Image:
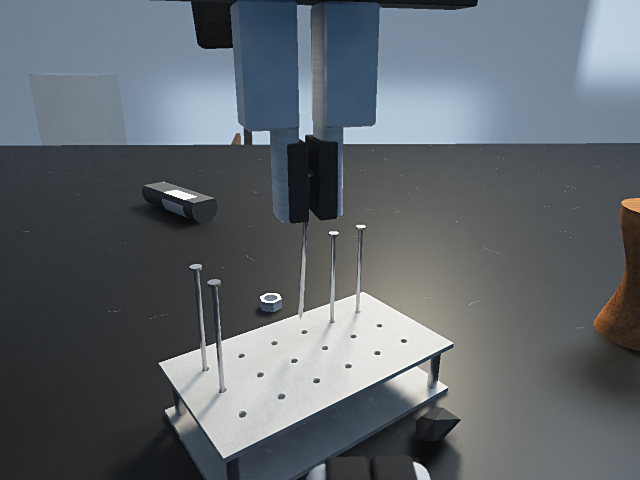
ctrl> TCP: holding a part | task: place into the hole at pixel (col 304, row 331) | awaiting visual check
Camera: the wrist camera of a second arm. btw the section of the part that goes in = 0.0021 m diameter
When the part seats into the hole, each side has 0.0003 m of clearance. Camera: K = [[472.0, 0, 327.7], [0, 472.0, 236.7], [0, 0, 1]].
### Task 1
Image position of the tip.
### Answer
(300, 319)

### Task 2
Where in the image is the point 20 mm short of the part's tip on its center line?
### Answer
(302, 283)

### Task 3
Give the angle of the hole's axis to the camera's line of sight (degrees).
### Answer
58

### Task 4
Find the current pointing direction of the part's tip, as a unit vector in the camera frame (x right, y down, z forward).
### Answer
[-0.07, 0.87, 0.49]

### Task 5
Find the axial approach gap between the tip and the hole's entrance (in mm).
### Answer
11

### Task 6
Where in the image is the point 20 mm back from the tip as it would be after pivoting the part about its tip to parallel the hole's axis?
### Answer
(300, 280)

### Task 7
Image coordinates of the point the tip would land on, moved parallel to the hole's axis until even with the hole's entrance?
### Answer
(300, 340)

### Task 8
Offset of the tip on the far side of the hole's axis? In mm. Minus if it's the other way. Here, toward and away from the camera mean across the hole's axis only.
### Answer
-8

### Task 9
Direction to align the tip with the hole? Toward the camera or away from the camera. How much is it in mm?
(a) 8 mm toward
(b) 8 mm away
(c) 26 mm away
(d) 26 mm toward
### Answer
b

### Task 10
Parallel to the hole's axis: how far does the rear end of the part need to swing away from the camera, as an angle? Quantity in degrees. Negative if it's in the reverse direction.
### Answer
+9

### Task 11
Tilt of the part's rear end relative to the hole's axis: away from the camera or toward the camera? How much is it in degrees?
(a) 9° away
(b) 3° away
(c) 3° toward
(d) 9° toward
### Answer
d

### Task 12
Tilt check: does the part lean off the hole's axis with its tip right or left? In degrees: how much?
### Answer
3° left
